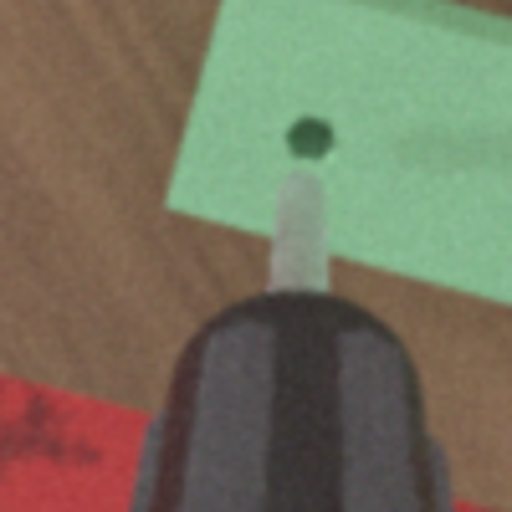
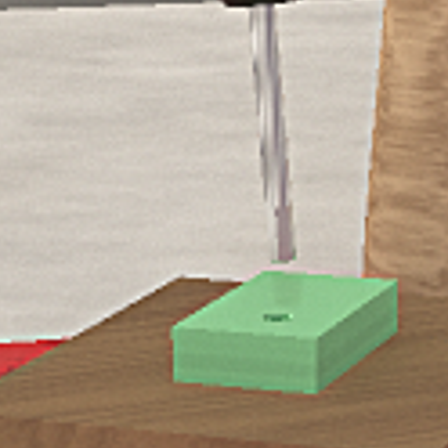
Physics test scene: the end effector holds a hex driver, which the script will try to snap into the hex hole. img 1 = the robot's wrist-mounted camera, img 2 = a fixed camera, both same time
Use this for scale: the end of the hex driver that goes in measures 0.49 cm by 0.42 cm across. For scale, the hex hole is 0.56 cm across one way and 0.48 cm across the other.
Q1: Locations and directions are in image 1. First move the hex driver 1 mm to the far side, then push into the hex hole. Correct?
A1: No. That move goes the wrong way. Tilt the hex driver's rear end 2° left and 5° to the far side, pivoting on its tip. Roll it 3° clockwise, as seen from its rear end. Move the hex driver 1 mm to the near side. Then slide it straight in.
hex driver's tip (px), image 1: (301, 191)
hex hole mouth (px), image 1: (310, 140)
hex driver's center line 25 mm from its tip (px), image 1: (298, 283)
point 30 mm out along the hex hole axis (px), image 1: (293, 264)
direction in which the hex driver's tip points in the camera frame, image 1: [0.01, -0.24, 0.97]
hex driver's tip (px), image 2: (283, 260)
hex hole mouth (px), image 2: (277, 317)
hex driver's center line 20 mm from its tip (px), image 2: (274, 151)
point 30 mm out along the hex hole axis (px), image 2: (276, 156)
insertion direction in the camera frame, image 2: [0.01, 0.98, 0.19]
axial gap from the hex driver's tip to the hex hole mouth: 11 mm
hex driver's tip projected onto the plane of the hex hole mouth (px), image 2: (283, 317)
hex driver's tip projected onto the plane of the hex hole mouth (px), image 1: (307, 150)
